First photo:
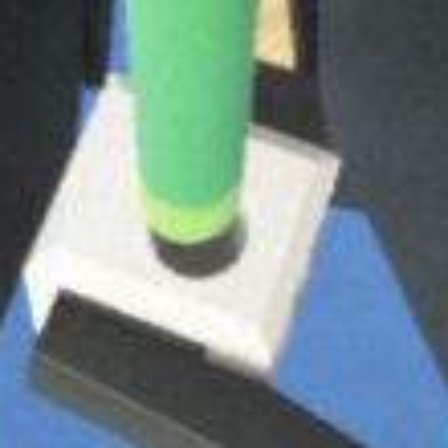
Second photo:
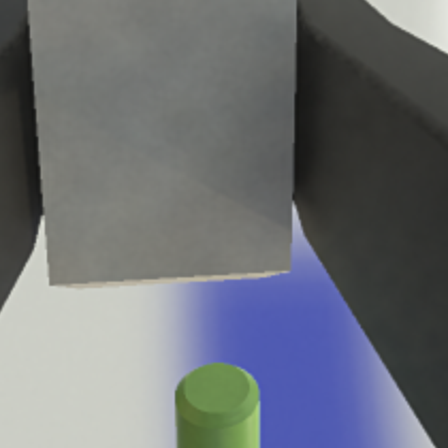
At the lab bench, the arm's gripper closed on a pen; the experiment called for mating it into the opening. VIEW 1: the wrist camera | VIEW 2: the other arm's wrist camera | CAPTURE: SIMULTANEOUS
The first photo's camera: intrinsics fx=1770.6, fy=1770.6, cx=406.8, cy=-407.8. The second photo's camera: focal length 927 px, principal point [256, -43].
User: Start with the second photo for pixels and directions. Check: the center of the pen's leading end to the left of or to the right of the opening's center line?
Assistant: Right
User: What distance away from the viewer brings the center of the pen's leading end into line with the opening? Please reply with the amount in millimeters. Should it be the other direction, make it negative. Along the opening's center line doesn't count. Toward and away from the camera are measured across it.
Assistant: -0.4
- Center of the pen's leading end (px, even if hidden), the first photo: [190, 192]
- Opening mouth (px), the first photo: [200, 225]
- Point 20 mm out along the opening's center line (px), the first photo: [206, 159]
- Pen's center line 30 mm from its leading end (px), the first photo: [192, 66]
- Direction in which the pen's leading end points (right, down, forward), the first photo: [-0.10, 0.57, 0.81]
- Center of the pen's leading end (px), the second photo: [216, 387]
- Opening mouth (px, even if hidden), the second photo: [185, 226]
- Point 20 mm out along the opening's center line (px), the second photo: [188, 394]
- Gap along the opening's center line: 19.5 mm
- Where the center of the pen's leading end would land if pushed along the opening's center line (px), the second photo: [215, 222]
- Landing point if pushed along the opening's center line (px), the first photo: [186, 254]
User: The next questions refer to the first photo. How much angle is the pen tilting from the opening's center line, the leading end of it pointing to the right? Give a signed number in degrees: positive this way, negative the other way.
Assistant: 1
